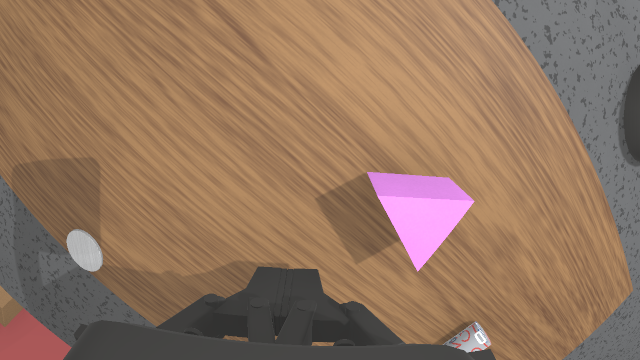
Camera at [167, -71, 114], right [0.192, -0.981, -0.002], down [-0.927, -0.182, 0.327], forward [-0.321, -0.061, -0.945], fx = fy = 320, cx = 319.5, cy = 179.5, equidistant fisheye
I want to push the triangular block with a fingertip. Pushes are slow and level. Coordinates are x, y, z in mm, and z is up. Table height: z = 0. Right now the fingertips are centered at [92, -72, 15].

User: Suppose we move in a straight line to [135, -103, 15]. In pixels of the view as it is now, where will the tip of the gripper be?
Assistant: [396, 188]

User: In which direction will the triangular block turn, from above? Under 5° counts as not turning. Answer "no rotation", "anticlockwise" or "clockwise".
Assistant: clockwise
